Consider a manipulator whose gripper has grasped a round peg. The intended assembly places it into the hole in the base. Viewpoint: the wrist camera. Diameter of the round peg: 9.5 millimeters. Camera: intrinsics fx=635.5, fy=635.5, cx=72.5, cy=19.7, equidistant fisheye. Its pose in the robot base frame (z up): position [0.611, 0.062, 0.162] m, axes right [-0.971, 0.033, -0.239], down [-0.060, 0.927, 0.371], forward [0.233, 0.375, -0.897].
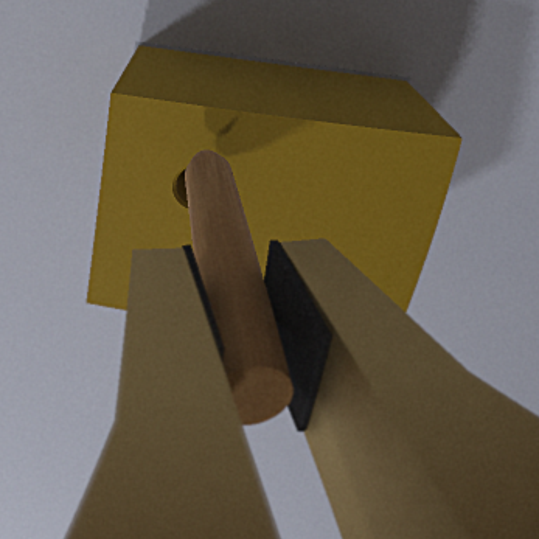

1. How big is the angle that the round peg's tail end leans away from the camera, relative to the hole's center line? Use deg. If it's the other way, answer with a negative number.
-1

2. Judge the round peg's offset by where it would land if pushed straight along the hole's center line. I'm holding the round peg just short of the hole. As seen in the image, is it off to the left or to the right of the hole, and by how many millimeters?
To the right, 1.2 mm

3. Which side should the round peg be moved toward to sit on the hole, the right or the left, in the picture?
left

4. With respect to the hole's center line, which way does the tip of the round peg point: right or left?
Left

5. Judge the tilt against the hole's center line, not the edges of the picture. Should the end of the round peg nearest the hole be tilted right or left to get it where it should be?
right

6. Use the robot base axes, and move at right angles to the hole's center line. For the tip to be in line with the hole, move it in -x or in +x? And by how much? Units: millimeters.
+x, 1.2 mm

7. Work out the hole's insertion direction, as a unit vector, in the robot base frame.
[0.02, 0.20, -0.98]

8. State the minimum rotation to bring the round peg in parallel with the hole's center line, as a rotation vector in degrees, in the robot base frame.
[-1, 6, 1]

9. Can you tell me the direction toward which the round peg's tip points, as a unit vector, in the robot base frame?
[0.13, 0.21, -0.97]

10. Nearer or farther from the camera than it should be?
nearer

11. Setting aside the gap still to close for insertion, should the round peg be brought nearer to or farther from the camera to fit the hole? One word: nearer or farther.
farther
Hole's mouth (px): [198, 187]
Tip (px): [206, 164]
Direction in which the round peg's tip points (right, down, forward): [0.12, -0.17, 0.98]
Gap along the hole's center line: 4.9 mm
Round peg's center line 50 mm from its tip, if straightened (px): [192, 305]
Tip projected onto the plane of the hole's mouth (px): [206, 155]
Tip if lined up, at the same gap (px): [197, 197]
